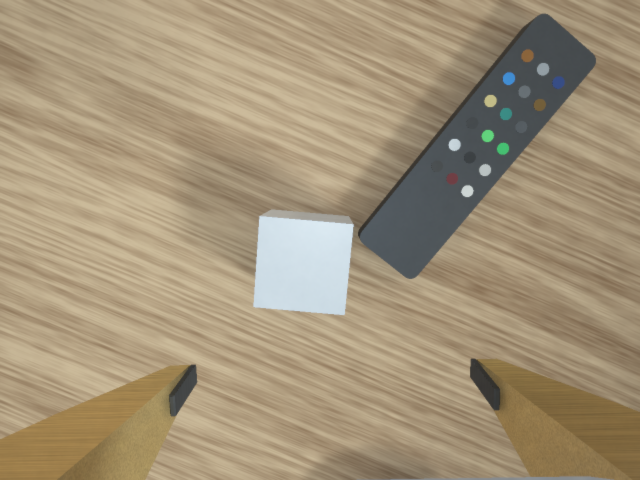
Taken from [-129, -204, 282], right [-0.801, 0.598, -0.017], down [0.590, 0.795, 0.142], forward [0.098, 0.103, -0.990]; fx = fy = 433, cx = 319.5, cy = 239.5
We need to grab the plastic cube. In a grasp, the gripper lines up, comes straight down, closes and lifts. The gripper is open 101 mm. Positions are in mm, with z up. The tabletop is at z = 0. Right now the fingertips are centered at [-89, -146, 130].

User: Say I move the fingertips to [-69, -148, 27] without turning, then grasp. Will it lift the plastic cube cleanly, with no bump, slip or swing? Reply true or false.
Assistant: false

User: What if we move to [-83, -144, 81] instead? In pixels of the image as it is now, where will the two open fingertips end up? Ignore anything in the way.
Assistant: [221, 336] and [429, 331]

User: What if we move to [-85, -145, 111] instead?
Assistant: [205, 357] and [448, 352]

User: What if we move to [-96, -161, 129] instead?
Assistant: [187, 328] and [460, 322]

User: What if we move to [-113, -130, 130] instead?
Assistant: [274, 370] and [549, 364]

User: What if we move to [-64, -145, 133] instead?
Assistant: [146, 416] and [418, 412]

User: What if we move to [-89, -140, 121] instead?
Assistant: [213, 373] and [470, 368]

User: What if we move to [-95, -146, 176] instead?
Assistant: [164, 435] and [545, 429]
